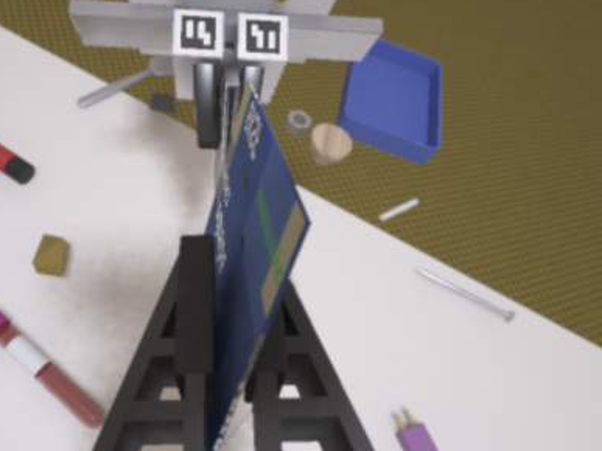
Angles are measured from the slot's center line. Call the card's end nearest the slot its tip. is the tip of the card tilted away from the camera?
yes

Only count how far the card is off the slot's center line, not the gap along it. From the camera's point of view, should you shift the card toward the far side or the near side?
The far side

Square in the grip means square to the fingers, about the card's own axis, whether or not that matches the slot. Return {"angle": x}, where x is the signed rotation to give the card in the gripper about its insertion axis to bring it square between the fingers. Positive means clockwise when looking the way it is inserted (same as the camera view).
{"angle": -16}

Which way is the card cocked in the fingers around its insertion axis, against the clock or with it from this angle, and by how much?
With the clock, 16°

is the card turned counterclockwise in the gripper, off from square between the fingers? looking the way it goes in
no

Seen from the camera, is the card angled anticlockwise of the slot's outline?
No

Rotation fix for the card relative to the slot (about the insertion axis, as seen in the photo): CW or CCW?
CCW

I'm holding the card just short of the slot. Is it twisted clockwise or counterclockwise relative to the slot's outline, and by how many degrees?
Clockwise, 12 degrees.
